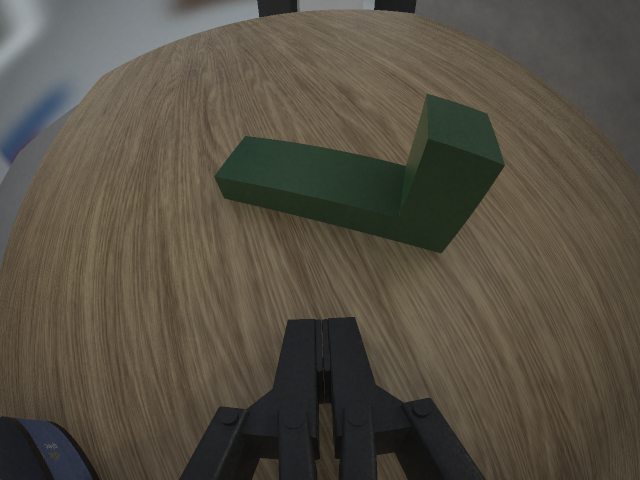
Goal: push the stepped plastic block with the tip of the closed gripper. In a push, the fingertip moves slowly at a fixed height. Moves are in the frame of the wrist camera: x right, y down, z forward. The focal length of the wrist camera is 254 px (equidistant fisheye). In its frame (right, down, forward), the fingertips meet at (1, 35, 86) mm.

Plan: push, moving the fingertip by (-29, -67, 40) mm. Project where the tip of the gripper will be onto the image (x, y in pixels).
(264, 177)

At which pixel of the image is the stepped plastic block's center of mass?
(370, 178)

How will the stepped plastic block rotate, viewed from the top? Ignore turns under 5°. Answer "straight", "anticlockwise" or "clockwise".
clockwise

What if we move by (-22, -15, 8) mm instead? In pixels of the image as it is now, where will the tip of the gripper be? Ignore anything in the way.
(262, 292)

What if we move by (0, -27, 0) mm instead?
(322, 263)

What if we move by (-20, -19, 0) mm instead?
(263, 286)

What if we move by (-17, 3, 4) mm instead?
(276, 341)
